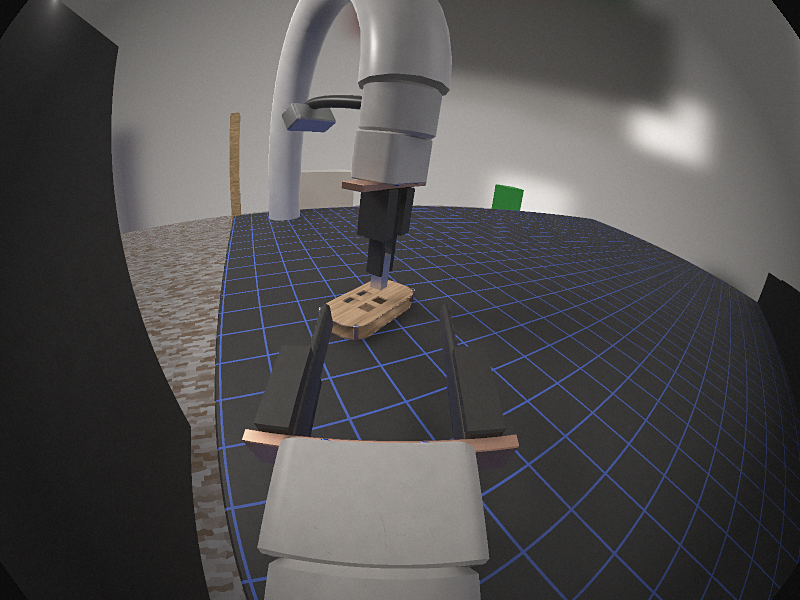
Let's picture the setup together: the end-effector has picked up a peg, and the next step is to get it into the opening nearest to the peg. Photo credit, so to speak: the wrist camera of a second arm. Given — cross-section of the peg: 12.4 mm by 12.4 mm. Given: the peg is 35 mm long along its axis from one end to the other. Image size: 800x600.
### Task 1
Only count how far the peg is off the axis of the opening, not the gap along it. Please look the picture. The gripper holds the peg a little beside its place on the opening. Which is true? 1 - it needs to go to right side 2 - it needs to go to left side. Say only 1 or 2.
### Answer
1

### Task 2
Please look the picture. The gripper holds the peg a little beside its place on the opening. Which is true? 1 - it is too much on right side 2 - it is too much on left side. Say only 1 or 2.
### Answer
2
